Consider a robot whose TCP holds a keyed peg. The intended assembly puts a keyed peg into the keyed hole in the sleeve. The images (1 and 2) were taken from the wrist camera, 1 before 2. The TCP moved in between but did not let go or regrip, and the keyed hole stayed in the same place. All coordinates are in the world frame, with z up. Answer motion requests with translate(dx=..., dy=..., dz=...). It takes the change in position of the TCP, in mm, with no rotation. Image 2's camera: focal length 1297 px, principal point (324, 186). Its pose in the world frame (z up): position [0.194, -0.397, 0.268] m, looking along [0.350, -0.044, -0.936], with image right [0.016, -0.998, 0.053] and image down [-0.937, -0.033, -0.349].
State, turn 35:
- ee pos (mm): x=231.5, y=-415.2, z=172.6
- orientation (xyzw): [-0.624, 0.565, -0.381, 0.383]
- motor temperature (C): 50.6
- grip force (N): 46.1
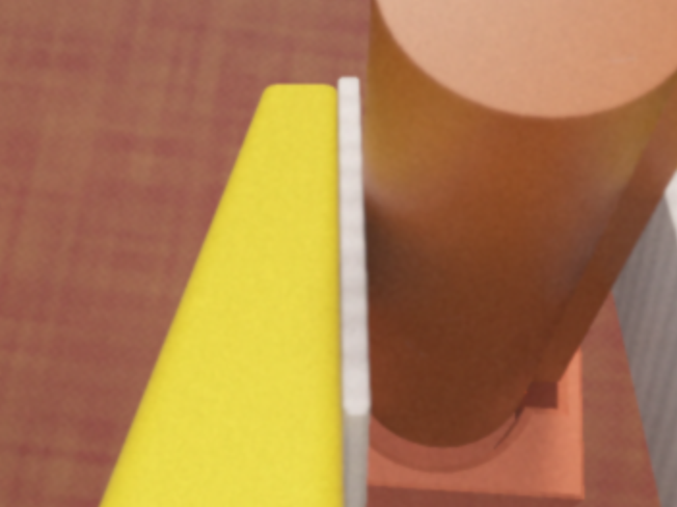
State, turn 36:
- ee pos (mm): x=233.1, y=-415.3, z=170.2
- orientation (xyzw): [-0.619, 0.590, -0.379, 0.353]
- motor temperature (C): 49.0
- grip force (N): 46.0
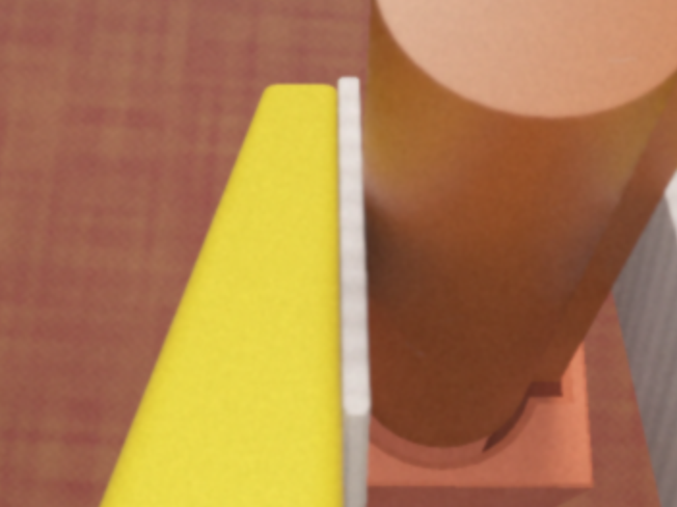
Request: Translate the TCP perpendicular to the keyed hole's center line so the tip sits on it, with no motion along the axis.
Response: translate(dx=-0.1, dy=0.0, dz=0.0)
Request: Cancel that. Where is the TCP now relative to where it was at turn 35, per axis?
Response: x=1.6, y=-0.1, z=-2.4
